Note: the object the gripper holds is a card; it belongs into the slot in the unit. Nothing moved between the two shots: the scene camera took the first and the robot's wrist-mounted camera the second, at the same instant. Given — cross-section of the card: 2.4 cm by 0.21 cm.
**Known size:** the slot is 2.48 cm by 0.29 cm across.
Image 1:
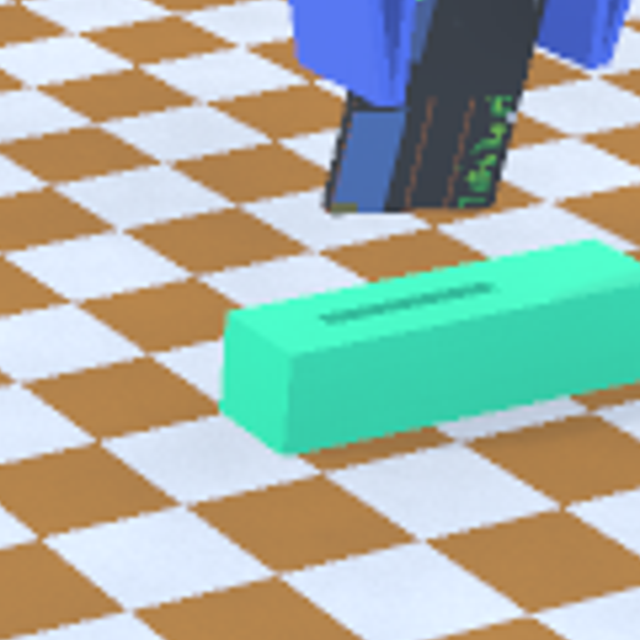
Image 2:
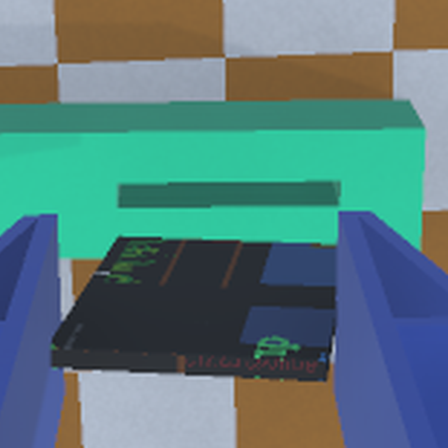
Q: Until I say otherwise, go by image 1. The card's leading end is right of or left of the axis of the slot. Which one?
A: left

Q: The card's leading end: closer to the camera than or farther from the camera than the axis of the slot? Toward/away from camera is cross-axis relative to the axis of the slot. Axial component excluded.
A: farther

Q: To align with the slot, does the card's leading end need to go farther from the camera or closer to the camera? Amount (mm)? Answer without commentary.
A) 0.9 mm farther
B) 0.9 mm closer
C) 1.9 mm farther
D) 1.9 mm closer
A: D

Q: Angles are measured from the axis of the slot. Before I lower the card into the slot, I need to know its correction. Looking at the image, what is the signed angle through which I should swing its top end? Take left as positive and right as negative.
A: 7°

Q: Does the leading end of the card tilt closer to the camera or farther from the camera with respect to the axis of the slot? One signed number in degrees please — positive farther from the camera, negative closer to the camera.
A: -4

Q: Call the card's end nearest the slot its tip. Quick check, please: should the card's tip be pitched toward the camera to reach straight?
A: No
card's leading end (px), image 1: [407, 209]
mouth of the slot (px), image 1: [409, 302]
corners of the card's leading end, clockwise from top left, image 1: [320, 209], [482, 203], [492, 209], [329, 215]
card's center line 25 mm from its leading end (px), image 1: [454, 16]
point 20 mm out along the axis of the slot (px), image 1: [425, 153]
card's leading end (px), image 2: [231, 249]
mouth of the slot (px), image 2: [228, 194]
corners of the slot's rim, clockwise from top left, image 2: [116, 183], [340, 180], [340, 206], [117, 208]
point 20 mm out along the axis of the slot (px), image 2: [232, 253]
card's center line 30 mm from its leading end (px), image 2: [188, 355]
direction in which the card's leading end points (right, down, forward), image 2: [0.17, -0.33, 0.93]
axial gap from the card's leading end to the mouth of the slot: 11.8 mm
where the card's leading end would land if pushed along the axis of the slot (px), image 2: [228, 214]
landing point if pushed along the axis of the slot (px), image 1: [398, 296]

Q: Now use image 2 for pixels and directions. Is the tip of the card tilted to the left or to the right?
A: The tip is tilted to the right.

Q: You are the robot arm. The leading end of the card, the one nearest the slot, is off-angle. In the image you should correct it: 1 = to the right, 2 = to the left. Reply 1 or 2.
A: 2
